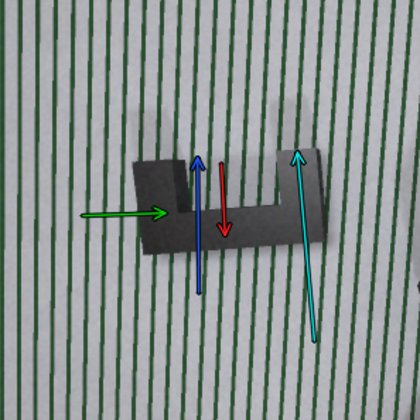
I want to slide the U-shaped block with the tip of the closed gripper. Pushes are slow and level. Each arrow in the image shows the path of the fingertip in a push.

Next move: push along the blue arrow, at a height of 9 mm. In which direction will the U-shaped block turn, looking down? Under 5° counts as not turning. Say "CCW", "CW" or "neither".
CW

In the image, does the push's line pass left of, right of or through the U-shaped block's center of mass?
Left of it

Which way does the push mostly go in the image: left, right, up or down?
up
